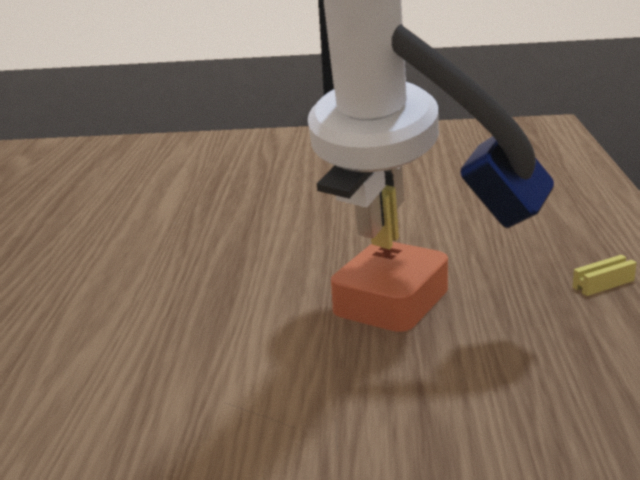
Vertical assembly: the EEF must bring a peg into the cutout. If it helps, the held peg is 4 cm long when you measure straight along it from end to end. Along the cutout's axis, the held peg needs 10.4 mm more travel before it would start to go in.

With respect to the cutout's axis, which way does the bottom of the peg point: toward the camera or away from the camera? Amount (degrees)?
Away, 13°
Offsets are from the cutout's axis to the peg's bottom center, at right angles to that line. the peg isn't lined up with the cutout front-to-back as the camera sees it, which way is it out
forward, toward the camera
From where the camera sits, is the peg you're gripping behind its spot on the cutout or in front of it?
In front
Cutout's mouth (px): [386, 252]
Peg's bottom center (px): [385, 241]
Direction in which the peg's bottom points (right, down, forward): [0.12, 0.78, 0.61]
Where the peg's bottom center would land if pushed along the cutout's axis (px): [385, 255]
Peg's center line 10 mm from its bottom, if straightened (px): [384, 227]
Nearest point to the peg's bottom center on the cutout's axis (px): [386, 238]
